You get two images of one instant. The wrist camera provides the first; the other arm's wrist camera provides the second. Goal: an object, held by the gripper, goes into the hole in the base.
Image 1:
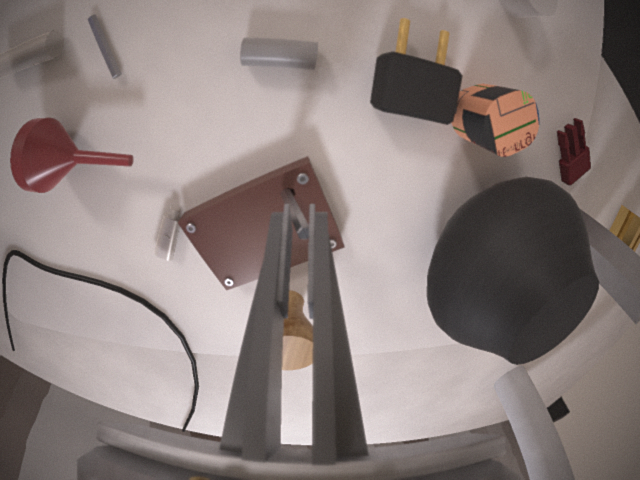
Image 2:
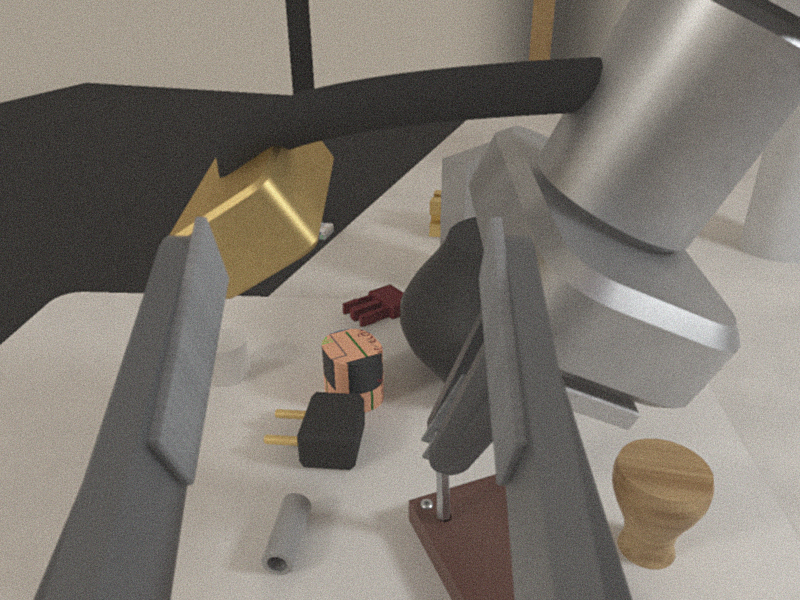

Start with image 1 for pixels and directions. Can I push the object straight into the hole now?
Not yet. Tilt the object's rear end 10 degrees to the left and 3 degrees further from the camera, pivoting on its tip. Turn it 3 degrees anticlockwise, as seen from its rear end. Move the object 1.7 mm to the right and 0.6 mm further from the camera. Then slide it straight in.
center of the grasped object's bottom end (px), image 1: (285, 193)
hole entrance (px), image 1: (289, 193)
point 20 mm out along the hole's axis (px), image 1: (289, 213)
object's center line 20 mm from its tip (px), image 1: (294, 211)
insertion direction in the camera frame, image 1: [-0.09, -0.53, 0.84]
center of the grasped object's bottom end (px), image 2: (443, 516)
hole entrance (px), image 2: (445, 517)
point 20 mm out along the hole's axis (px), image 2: (446, 478)
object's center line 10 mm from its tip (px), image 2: (443, 494)
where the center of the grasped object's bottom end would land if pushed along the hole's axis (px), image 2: (443, 520)
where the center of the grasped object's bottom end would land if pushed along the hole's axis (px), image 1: (285, 192)
